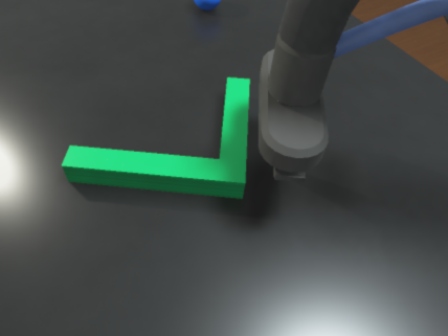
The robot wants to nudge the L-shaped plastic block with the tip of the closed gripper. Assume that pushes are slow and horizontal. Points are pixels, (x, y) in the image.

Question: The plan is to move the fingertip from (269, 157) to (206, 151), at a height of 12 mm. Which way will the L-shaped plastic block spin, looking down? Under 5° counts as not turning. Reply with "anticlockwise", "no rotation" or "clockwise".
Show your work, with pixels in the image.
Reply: In the image, it goes mostly left.
The center of mass is at (190, 150).
The push's line passes through the center of mass.
Pushing left, through the center of mass, slides it with almost no turn.
Answer: no rotation
